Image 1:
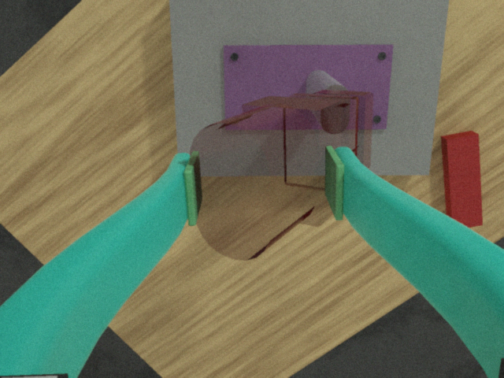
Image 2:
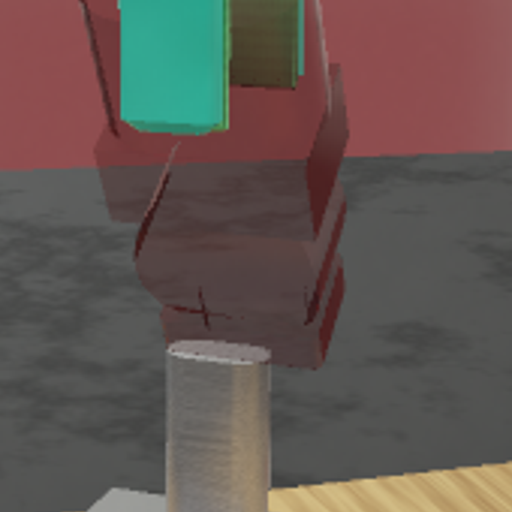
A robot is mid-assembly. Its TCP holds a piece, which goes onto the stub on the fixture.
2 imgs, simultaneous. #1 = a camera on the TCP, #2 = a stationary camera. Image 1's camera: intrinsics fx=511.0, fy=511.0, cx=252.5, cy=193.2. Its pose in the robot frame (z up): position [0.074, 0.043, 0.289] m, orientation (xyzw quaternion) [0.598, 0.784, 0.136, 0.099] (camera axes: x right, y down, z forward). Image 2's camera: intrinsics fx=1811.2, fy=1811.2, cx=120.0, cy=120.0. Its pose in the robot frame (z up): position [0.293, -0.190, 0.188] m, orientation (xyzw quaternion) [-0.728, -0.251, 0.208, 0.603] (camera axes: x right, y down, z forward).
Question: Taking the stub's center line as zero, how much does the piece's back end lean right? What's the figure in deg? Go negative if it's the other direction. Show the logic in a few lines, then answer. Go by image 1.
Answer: Leading end at [345, 128]
50 mm back along its center line: [287, 161]
If it were straight, that would be at [374, 162]
The difference has a component of 82.7 px left
At about 3.12 px/mm, that's 82.7 / 3.12 = 26.5 mm
Its back end leans asin(26.5 / 50) = 32° that way, so its leading end points right
Answer: -32
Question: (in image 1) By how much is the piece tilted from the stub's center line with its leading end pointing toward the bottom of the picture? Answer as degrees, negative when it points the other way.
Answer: -2
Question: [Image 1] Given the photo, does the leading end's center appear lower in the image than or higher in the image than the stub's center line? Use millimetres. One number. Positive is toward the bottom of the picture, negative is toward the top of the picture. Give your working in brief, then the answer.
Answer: Leading end at [345, 128], stub at [335, 109]
Gap along the axis ≈ 6.6 mm
Pushed straight on, it lands at [342, 125]
Its miss has a component of 15.7 px toward the bottom of the picture
Scale that way ≈ 2.4 px/mm
Offset = 15.7 / 2.4 = 6.5 mm
Answer: 6.5
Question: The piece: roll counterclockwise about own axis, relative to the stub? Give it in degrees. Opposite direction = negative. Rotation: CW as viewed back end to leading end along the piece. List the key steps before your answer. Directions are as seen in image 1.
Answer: Across its leading end, its midline runs from [344, 165] to [346, 90]
Matched to the stub, that would run from [343, 165] to [347, 90]
So it's rolled about 2° counterclockwise
Answer: 2
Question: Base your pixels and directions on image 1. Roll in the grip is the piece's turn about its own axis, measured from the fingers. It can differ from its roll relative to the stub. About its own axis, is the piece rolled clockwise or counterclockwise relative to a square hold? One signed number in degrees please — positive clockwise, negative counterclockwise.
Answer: 0
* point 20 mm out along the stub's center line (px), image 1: [343, 119]
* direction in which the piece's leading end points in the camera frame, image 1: [0.52, -0.32, 0.79]
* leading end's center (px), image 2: [256, 318]
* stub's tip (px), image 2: [218, 351]
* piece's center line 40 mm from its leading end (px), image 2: [229, 169]
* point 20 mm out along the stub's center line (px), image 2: [219, 251]
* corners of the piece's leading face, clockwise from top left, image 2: [196, 268], [347, 284], [321, 371], [165, 351]
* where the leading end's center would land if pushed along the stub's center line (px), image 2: [256, 350]
